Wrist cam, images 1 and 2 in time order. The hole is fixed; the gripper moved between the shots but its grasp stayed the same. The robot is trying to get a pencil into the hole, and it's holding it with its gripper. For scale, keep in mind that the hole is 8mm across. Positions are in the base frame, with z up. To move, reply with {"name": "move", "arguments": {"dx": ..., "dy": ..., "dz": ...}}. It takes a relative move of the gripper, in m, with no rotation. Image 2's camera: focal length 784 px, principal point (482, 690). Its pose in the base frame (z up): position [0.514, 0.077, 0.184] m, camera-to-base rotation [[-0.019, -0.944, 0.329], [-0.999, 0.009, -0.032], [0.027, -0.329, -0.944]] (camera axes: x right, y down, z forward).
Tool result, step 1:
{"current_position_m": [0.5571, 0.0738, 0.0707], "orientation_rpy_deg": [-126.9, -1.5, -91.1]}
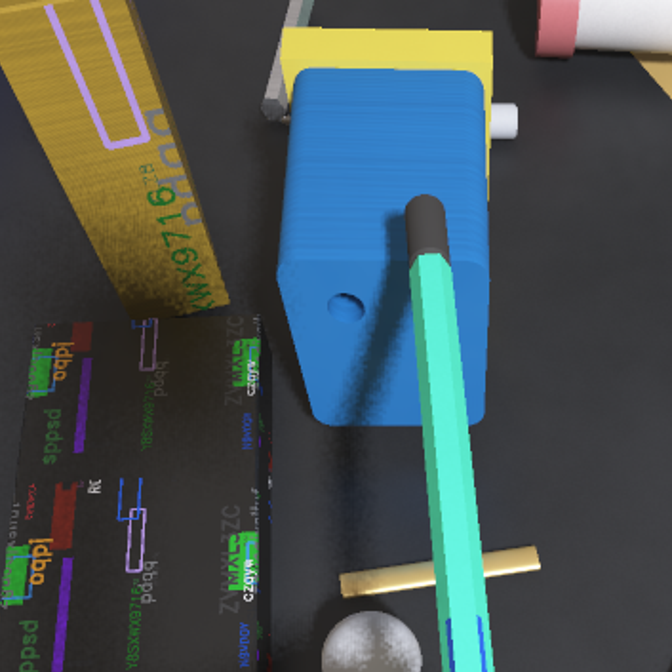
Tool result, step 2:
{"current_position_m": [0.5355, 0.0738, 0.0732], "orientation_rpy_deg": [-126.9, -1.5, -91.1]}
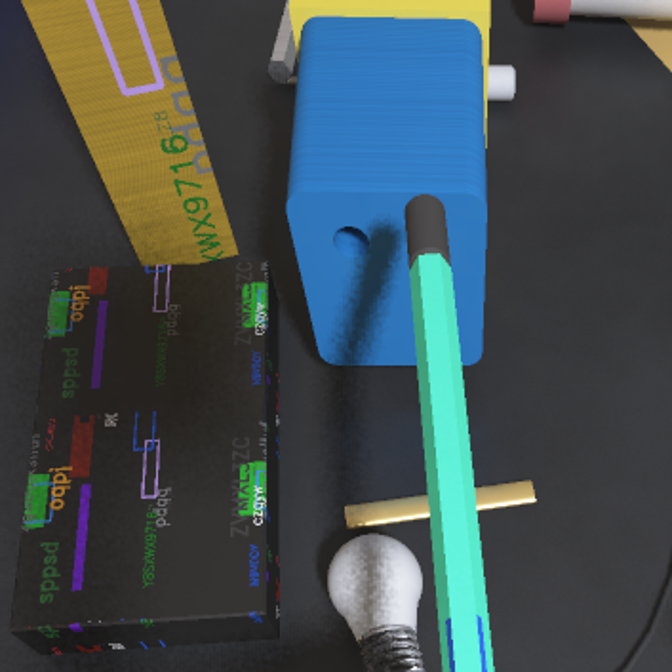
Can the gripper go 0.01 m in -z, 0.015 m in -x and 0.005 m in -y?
{"name": "move", "arguments": {"dx": -0.0150, "dy": -0.0050, "dz": -0.0100}}
